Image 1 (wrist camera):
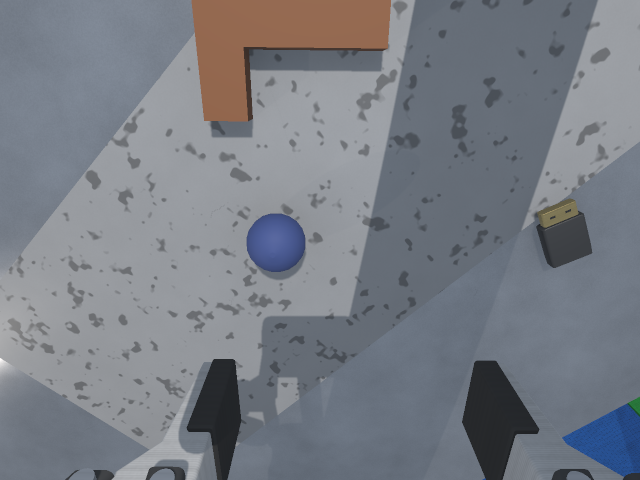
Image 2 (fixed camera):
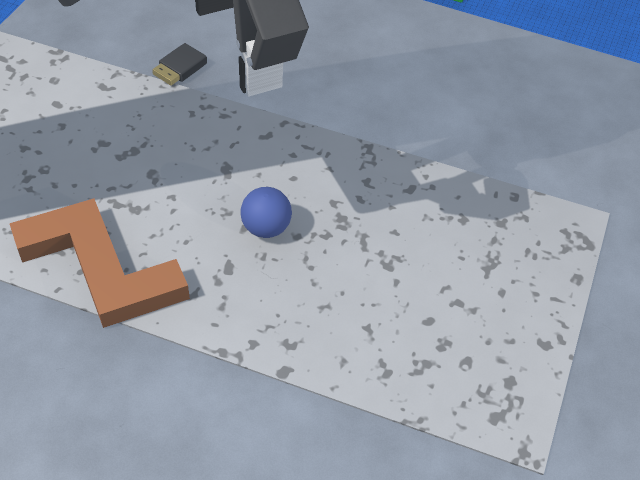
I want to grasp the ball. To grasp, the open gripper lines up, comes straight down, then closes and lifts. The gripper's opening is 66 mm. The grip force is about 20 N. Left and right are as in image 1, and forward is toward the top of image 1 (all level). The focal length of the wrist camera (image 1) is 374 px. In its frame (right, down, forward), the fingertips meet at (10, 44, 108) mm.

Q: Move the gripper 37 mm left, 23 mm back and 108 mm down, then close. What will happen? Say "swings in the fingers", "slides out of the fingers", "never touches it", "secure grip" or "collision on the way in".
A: slides out of the fingers

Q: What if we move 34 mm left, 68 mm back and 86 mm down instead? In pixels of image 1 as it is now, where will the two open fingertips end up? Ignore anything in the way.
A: (218, 368) and (334, 369)

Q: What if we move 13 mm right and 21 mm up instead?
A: (275, 456) and (553, 457)

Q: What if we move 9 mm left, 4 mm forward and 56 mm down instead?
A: (242, 282) and (398, 283)
